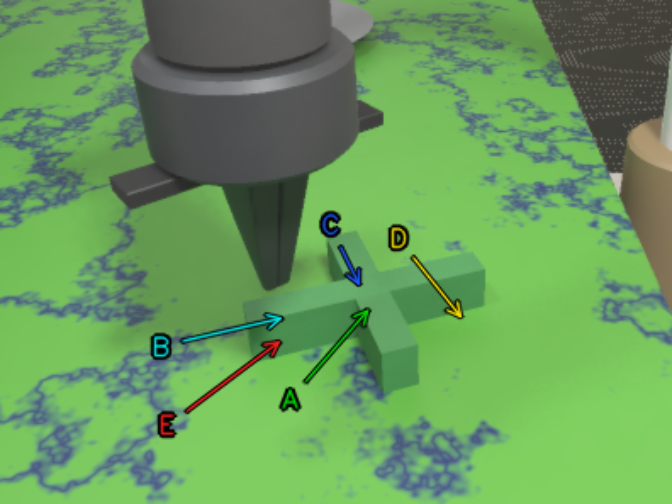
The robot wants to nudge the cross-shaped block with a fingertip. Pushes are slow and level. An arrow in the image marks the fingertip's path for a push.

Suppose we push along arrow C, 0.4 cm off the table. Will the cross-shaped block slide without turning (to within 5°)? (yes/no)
yes
